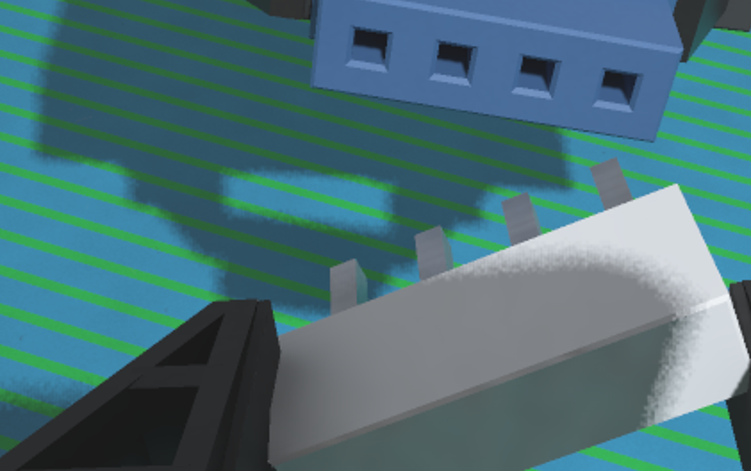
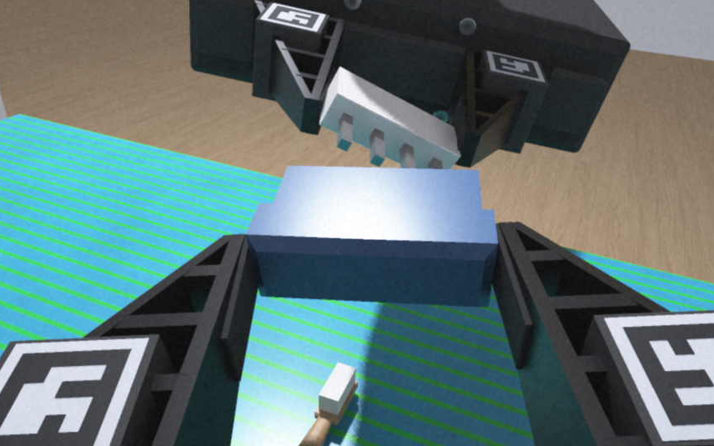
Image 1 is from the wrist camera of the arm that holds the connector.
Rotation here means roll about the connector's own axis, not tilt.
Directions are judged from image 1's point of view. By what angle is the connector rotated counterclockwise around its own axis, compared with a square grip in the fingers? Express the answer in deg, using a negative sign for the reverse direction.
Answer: 18.8
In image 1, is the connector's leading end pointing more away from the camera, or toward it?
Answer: Away
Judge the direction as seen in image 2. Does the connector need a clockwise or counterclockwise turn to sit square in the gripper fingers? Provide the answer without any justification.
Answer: Counterclockwise
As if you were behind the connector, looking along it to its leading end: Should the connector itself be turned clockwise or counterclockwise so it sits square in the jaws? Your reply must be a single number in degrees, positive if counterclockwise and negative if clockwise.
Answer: -18.8
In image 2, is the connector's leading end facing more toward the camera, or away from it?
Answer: Toward
